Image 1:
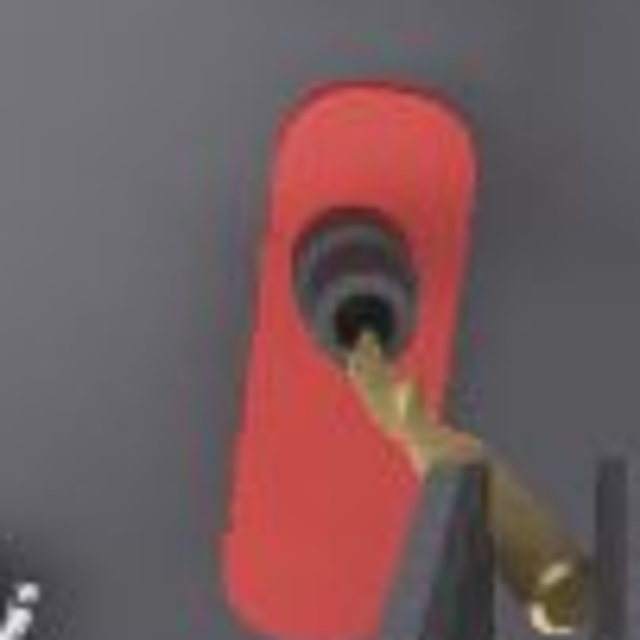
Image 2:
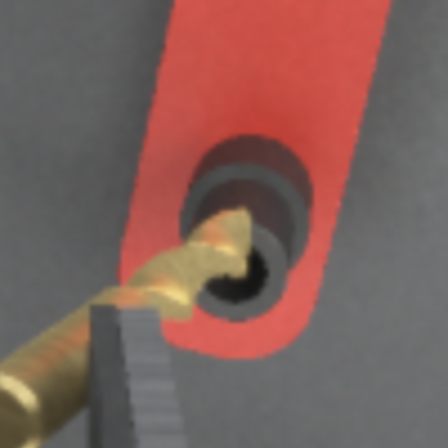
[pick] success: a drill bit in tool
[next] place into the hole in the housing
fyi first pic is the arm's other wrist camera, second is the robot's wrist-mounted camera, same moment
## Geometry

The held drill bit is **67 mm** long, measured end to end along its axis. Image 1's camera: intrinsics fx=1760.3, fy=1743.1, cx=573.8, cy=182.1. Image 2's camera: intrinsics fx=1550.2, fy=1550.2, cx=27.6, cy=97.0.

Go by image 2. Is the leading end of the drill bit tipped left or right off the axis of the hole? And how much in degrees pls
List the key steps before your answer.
Leading end at (236, 238)
50 mm back along its center line: (76, 361)
If it were straight, that would be at (196, 417)
The difference has a component of 129.4 px left
At about 11.08 px/mm, that's 129.4 / 11.08 = 11.7 mm
Its back end leans asin(11.7 / 50) = 14° that way, so its leading end points right
Answer: Right, 14 degrees

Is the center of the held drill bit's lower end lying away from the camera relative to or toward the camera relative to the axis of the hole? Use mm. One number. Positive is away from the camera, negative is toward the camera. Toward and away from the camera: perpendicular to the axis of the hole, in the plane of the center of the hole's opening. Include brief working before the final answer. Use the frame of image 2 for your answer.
Image 2: leading end at (236, 238), hole at (233, 272)
Image 1: leading end at (364, 358), hole at (364, 323)
Let g be the gap along the axis, d the offset away from image 2's camera, and s the offset to the right in image 2
s ≈ -0.5 mm
In image 2 it looks -4.0 mm out along the axis: 0.35 g + 0.94 d = -4.0
In image 1 it looks 4.4 mm out along the axis: 0.28 g - 0.91 d - 0.31 s = 4.4
Solving: g = 0.6 mm, d = -4.5 mm
Answer: -4.5

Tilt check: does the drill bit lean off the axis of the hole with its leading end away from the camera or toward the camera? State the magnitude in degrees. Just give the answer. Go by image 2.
Away, 2 degrees
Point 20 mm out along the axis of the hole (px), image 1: (375, 370)
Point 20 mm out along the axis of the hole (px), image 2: (220, 334)
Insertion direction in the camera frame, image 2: [0.20, -0.23, 0.95]
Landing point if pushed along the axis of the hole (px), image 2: (237, 237)
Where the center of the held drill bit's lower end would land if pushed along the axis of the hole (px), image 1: (364, 357)

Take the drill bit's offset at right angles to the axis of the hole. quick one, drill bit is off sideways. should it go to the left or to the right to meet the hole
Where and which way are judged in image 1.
to the right

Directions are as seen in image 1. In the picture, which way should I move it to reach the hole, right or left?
right
